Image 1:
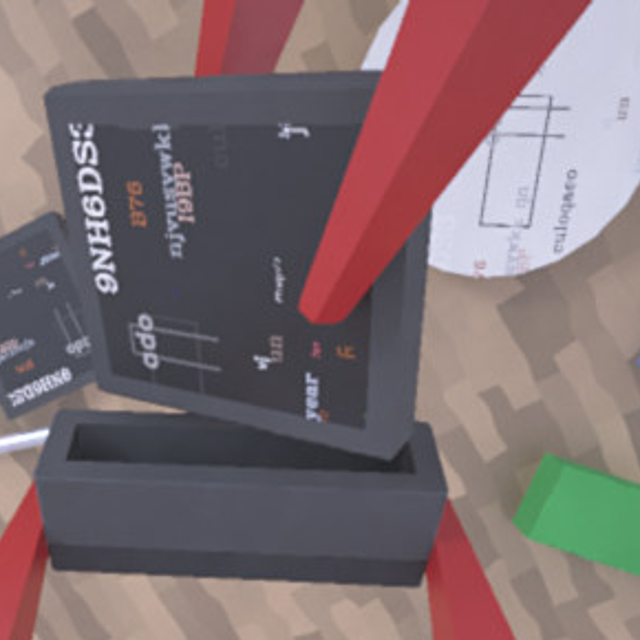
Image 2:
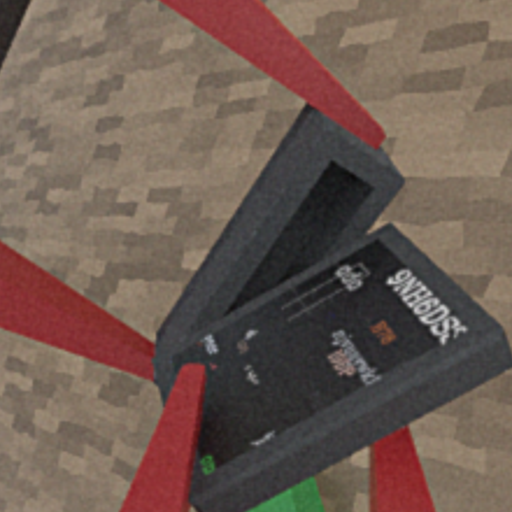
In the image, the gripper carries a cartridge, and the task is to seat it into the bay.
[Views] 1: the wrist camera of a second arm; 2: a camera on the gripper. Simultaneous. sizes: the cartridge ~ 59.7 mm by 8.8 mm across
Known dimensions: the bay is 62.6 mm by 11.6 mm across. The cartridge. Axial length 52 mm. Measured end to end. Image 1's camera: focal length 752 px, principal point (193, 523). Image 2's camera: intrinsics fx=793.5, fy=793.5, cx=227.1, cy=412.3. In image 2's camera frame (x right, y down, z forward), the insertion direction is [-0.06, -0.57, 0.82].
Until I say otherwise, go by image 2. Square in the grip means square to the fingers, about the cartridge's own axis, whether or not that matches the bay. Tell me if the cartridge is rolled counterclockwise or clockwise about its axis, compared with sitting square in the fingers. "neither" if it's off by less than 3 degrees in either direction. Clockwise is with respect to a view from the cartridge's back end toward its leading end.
counterclockwise
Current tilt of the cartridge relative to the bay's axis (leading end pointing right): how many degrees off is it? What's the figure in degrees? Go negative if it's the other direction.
-9
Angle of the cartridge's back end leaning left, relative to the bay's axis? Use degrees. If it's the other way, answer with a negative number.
-9
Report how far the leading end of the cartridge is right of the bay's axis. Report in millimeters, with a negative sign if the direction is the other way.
0
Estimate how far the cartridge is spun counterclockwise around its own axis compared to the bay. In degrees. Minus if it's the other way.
-30
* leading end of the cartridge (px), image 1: (241, 414)
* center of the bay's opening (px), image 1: (239, 447)
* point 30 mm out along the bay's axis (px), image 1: (246, 294)
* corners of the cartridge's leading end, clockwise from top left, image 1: (106, 392), (127, 379), (403, 440), (387, 460)
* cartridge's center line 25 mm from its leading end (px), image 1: (232, 273)
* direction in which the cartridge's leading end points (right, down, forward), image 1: [0.09, 0.81, 0.58]
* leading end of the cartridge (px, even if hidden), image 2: (275, 304)
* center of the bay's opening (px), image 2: (270, 289)
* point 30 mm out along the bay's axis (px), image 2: (285, 356)
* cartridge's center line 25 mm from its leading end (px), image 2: (307, 359)
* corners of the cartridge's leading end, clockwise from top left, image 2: (156, 357), (385, 226), (395, 250), (171, 378)
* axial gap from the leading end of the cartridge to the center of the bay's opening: 7 mm
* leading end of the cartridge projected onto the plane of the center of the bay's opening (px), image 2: (272, 290)
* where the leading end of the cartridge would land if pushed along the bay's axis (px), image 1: (239, 445)
